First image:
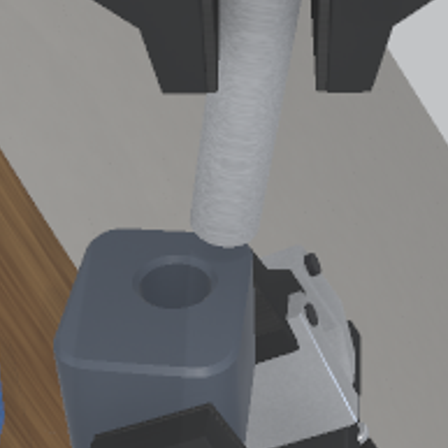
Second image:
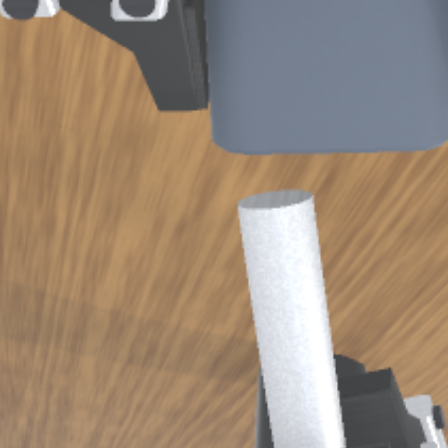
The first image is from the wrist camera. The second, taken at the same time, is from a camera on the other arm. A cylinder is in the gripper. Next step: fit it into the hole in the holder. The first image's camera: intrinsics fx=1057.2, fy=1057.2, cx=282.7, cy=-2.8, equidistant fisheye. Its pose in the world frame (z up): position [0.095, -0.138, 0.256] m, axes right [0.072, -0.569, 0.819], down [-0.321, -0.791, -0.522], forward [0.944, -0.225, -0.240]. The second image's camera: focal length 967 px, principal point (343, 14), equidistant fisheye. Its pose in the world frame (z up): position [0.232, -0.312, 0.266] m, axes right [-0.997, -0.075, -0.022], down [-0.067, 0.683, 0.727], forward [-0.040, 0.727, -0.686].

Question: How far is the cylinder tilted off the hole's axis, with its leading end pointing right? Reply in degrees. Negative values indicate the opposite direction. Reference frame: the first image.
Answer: -8
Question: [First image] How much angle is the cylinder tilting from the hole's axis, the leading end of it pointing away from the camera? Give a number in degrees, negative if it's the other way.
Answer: +7
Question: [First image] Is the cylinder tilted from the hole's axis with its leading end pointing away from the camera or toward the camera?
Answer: away
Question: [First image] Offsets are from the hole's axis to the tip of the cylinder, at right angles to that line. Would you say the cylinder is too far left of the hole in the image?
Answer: No
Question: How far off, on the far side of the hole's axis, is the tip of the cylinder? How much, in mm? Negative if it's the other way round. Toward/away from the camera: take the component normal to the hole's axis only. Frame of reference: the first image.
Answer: +3.9
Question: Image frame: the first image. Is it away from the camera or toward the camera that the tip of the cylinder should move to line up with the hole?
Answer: toward
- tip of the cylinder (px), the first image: (224, 222)
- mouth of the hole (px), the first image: (174, 280)
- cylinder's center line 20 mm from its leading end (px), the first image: (240, 119)
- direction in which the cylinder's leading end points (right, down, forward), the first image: [-0.15, 0.85, 0.50]
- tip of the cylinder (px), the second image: (274, 199)
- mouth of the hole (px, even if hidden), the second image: (311, 129)
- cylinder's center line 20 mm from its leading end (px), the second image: (292, 330)
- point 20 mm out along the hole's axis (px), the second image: (314, 253)
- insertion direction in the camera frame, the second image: [-0.02, -0.98, -0.20]
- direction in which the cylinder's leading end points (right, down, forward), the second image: [-0.12, -0.99, -0.05]
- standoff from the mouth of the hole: 7.9 mm
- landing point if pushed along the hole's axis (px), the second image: (272, 147)
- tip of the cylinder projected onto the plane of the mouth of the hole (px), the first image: (226, 262)
